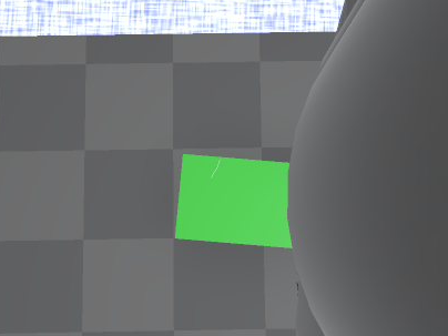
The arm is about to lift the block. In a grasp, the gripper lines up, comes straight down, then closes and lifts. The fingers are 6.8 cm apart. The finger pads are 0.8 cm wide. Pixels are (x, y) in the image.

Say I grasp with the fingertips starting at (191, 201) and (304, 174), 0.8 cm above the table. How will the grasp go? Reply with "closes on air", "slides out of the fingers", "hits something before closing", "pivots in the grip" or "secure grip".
hits something before closing
